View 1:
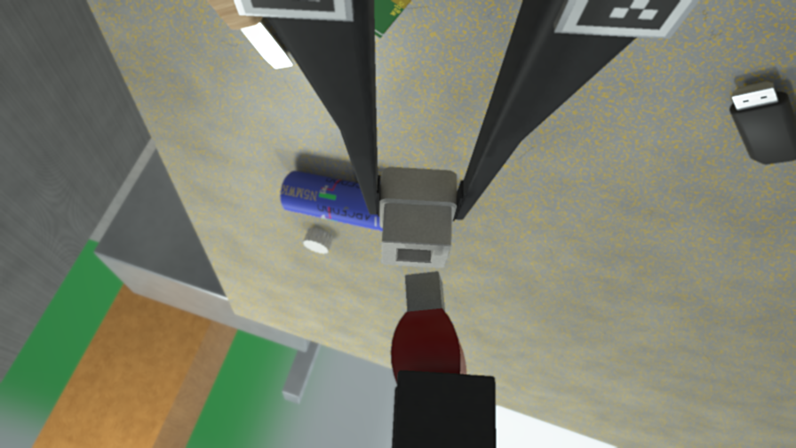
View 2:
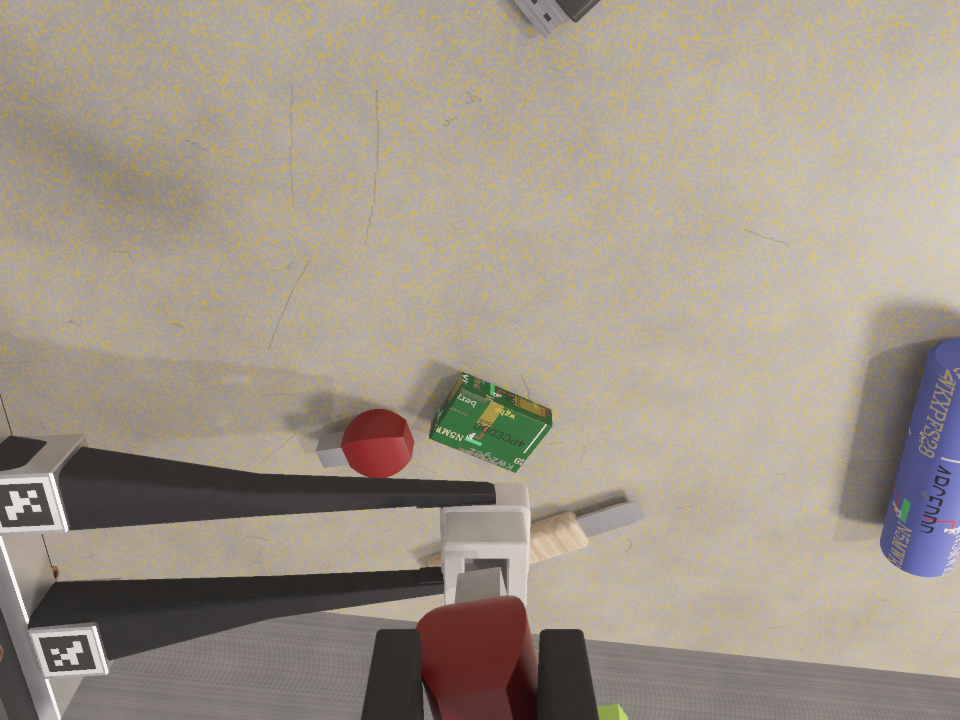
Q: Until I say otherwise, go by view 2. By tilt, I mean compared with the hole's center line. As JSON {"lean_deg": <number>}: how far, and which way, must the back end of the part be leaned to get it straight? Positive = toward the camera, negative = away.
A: {"lean_deg": -6}
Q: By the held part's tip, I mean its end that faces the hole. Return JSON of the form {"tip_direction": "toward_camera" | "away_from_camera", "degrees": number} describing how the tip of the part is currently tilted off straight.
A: {"tip_direction": "away_from_camera", "degrees": 6}
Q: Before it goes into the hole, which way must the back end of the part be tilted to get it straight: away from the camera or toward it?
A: The back end must be tilted 6° away from the camera.
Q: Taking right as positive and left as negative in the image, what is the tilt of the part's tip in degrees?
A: 2°
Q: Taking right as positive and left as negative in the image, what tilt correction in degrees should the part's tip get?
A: -2°
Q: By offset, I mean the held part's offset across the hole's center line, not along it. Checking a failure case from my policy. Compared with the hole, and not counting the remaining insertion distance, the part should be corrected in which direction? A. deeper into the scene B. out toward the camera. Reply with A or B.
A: A
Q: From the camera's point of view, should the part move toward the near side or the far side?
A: Toward the far side.
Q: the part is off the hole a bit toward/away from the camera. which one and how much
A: toward, 3.2 mm
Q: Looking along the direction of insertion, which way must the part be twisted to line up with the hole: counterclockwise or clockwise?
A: clockwise
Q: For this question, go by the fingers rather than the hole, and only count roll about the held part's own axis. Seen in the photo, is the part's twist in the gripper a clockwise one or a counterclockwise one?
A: It's a counterclockwise twist.
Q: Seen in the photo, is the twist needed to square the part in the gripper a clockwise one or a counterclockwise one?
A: It's a clockwise twist.
